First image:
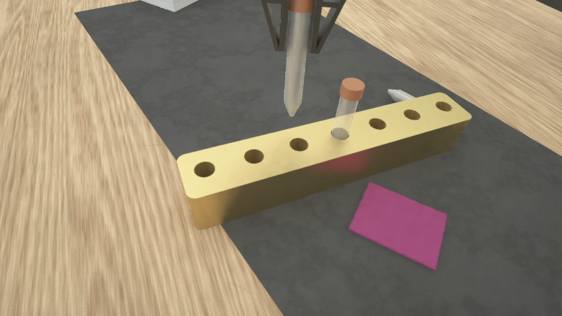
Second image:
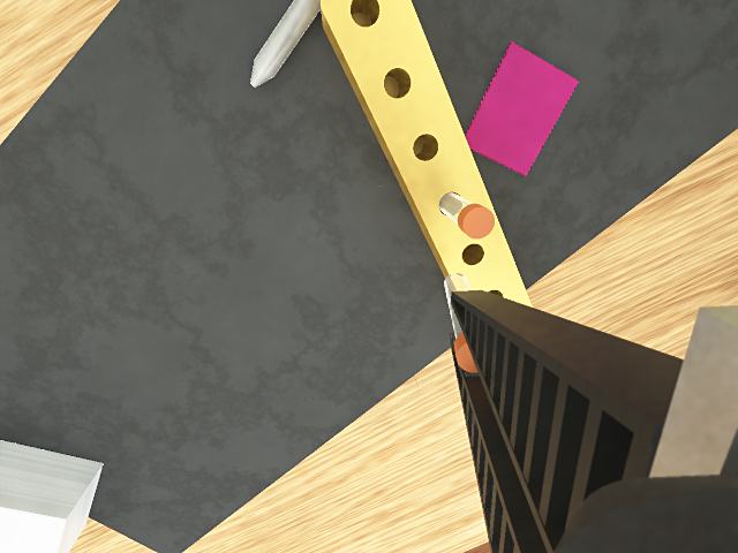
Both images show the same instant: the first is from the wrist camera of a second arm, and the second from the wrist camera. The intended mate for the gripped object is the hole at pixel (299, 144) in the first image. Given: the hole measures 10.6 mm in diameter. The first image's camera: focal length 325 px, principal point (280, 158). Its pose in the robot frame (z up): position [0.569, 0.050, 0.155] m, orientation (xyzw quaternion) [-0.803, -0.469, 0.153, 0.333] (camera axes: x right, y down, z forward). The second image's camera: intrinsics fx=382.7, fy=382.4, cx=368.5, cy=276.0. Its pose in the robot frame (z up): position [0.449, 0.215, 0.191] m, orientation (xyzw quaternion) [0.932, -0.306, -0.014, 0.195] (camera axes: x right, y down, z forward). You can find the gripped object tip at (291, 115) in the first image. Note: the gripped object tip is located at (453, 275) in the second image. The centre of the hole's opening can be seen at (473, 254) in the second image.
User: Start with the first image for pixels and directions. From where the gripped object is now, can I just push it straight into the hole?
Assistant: No. Tilt the gripped object's tail end 11° to the near side, pivoting on its tip. Shift the gripped object 6.3 mm right and 11.6 mm to the near side. Then slide it straight in.
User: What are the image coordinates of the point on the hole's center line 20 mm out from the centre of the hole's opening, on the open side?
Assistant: (303, 116)
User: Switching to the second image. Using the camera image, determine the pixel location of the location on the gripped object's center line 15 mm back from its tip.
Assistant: (457, 289)
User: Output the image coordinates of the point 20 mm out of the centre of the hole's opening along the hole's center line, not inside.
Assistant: (489, 269)
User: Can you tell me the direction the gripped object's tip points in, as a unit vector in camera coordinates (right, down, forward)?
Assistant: [0.09, -0.39, 0.92]
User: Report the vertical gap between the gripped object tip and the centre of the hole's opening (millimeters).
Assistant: 10.4 mm
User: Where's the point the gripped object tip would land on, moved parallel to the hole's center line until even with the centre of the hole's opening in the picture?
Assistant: (447, 267)
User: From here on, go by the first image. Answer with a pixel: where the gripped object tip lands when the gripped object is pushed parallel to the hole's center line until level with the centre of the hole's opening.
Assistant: (289, 129)
